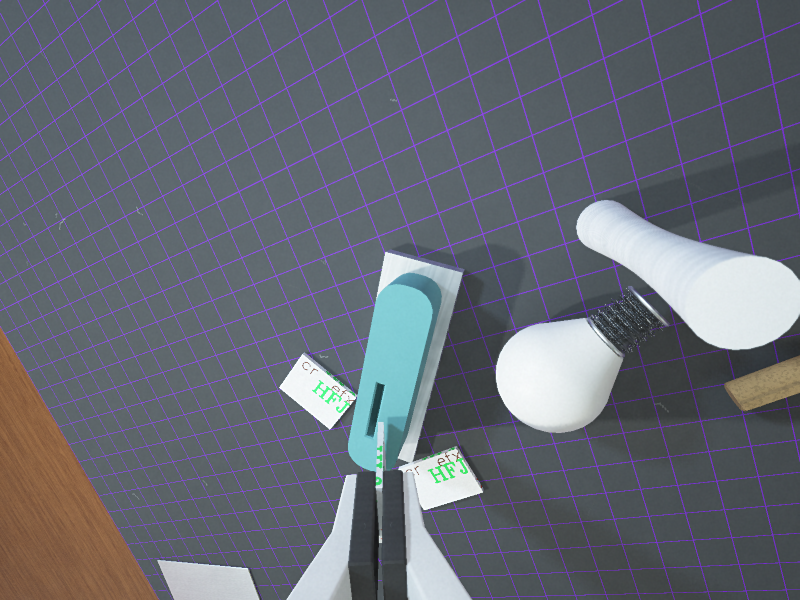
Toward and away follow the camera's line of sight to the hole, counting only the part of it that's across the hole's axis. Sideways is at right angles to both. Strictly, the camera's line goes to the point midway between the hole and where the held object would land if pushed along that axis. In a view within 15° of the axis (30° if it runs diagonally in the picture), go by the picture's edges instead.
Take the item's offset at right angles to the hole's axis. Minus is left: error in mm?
9 mm
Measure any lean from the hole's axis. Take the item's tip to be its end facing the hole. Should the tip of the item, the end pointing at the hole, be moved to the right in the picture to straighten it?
Yes
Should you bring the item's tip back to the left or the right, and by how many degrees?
The right, 17°
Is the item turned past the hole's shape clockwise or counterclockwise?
counterclockwise
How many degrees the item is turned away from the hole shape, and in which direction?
13° counterclockwise
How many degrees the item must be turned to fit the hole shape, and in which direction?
13° clockwise
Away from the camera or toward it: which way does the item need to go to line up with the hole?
toward
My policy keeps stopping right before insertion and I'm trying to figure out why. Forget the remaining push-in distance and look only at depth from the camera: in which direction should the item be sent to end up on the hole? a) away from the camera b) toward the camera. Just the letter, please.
b
